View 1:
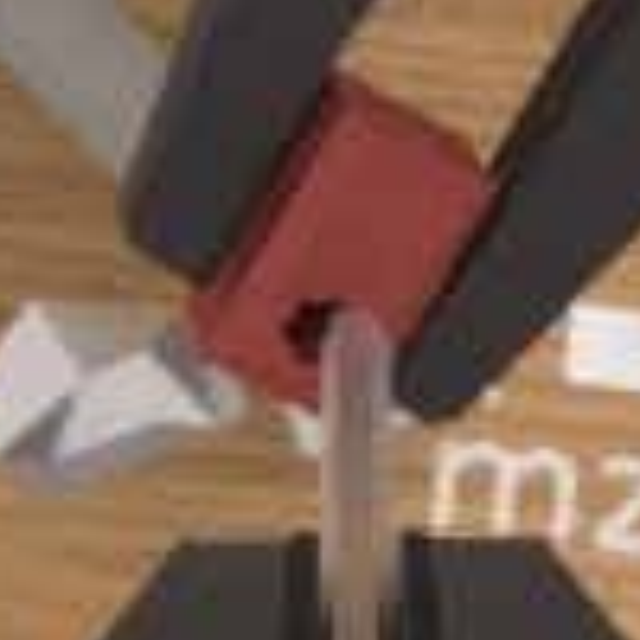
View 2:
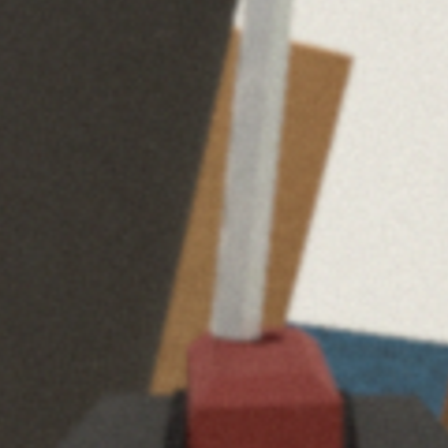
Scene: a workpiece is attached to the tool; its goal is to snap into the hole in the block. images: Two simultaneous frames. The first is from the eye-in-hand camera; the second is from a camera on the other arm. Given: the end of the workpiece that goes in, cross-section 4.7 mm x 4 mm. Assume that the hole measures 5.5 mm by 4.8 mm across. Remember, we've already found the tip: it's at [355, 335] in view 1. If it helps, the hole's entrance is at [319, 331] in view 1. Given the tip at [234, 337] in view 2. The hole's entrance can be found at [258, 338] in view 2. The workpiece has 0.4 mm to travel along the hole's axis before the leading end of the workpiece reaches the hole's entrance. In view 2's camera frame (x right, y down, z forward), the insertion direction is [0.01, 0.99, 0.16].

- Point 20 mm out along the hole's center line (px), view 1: [356, 433]
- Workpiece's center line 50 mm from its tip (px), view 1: [360, 627]
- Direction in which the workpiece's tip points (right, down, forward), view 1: [0.01, -0.27, 0.96]
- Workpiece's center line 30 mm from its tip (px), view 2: [267, 12]
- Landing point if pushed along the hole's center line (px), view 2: [234, 341]
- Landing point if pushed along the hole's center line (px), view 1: [355, 333]
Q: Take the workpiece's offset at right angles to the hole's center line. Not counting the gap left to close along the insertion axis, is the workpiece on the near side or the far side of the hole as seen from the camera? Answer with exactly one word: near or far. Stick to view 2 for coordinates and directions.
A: near
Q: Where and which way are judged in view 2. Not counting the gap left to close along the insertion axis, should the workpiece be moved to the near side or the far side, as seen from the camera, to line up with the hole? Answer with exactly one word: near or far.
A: far
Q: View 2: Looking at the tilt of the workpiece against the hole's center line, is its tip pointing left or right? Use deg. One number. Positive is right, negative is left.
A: -6
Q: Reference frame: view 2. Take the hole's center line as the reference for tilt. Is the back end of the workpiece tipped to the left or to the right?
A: right
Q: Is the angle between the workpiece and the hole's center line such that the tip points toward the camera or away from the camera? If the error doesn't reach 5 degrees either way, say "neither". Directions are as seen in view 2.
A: neither
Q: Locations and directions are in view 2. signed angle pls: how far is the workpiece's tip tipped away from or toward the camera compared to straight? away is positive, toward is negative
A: -3°
